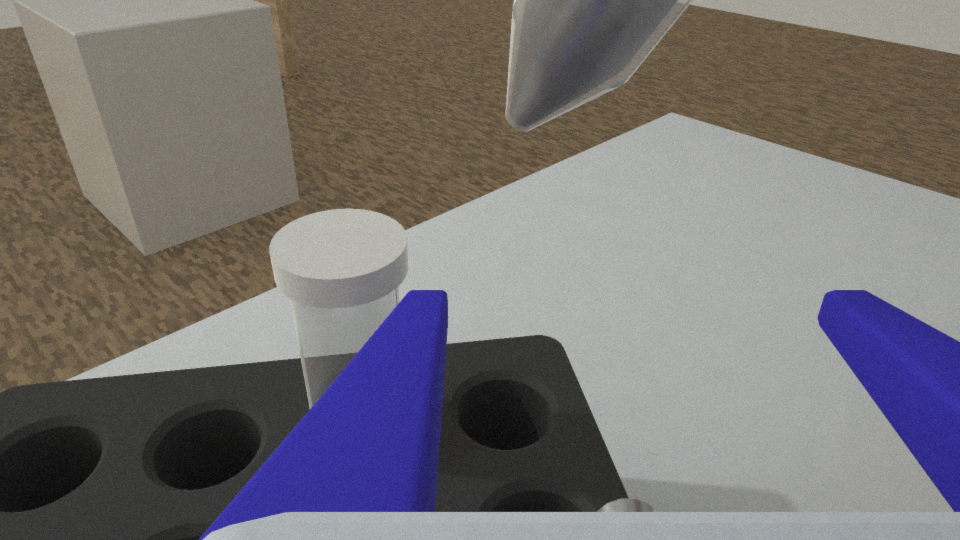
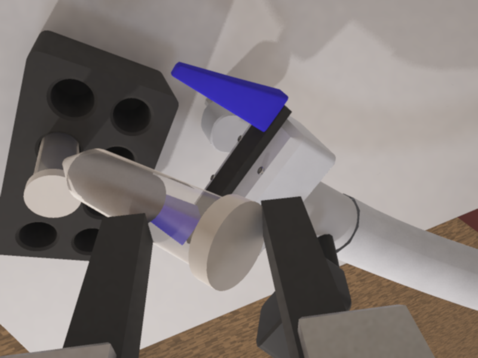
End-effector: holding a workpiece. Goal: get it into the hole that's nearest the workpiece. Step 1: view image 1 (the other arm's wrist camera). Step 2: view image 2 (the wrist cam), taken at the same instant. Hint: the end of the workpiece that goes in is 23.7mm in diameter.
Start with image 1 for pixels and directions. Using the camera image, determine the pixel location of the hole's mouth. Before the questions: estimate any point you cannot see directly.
(504, 407)

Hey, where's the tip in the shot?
(519, 119)

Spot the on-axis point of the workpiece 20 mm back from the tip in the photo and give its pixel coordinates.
(571, 41)

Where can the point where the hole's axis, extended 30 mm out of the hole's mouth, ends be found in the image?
(509, 319)

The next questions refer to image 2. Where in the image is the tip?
(68, 163)

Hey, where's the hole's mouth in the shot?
(72, 99)

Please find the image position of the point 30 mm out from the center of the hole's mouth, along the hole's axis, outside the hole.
(71, 117)

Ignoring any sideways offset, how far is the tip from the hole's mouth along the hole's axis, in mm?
80.7 mm

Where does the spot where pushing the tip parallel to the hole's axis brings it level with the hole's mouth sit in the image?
(74, 101)

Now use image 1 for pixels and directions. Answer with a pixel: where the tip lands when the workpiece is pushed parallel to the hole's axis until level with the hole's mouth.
(501, 410)

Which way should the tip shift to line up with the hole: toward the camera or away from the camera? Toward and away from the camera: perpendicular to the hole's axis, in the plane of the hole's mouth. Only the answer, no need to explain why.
away

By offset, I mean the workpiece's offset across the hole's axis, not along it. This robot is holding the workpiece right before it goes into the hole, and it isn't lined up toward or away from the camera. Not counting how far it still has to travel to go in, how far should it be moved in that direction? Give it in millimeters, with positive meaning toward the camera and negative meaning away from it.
-1.1 mm

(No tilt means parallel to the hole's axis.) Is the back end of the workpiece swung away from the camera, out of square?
No

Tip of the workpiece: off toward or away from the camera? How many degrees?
Away, 22°

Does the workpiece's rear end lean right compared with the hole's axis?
yes

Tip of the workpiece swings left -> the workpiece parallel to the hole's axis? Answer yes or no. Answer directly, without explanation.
no
